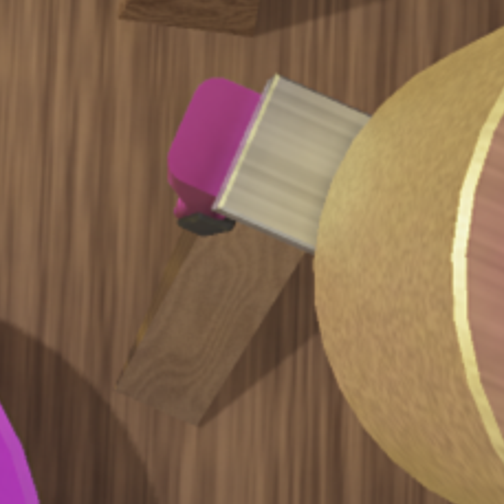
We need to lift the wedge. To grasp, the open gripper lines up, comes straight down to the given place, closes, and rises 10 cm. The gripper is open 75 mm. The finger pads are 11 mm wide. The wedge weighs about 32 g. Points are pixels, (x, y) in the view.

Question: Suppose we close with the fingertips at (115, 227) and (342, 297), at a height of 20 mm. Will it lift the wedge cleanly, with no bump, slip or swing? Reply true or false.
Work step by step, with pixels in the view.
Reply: Way in: clear.
The fingers overlap it by 21 mm from their tips.
Width at the pads: 30 mm
Once gripped, the pads press on it about 5° from head-on.
Weight: about 32 g
Center of mass: (217, 283), 8 mm horizontally from the middle of where it's gripped
The pads can hold that.
Answer: true
